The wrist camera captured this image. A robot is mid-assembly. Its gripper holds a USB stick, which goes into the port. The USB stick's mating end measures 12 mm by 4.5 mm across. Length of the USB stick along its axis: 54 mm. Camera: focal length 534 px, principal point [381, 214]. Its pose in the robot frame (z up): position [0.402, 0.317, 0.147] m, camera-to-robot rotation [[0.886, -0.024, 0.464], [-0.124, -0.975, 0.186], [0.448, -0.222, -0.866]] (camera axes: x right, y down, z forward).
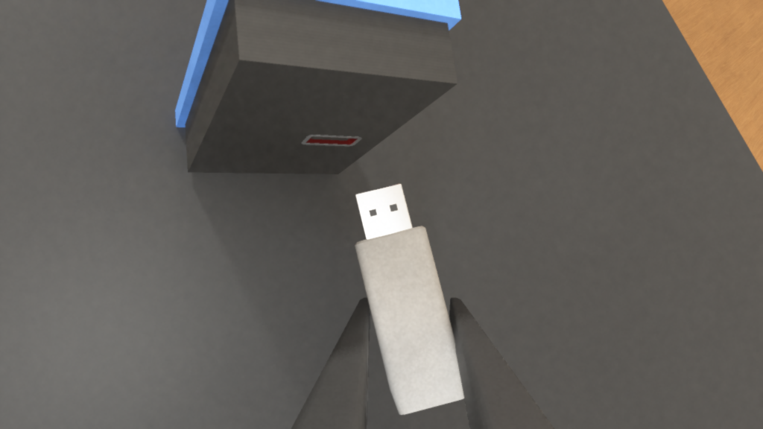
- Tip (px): [377, 190]
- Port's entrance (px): [331, 140]
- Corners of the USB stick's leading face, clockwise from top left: [354, 194], [400, 182], [400, 186], [355, 197]
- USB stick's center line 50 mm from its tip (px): [427, 386]
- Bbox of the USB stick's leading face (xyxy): [354, 182, 400, 197]
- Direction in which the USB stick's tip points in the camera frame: [-0.24, -0.96, 0.13]
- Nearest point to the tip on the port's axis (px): [337, 189]
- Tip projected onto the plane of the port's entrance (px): [371, 143]
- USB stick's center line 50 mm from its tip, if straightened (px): [403, 392]
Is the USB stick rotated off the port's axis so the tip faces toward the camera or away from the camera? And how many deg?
Toward, 3.2 deg
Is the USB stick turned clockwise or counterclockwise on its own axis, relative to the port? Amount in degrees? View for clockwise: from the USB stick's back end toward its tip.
Counterclockwise, 26.6 deg
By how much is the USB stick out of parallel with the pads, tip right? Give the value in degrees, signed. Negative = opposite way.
-14.0
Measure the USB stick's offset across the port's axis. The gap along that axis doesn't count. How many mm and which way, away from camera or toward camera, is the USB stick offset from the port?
5.6 mm away from the camera.
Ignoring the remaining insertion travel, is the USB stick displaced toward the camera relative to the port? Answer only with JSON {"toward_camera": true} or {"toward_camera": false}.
{"toward_camera": false}
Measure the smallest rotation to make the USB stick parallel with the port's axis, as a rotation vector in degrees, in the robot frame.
[0, 0, -8]
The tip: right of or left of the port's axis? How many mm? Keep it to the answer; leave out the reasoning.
Right, 10.0 mm
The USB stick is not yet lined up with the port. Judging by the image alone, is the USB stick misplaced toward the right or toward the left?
Toward the right
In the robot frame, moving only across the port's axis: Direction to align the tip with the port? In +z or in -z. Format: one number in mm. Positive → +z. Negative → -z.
+0.7
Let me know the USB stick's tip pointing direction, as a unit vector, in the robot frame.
[-0.13, 0.99, 0.00]
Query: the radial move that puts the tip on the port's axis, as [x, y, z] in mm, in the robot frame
[-11.4, 0.0, 0.7]
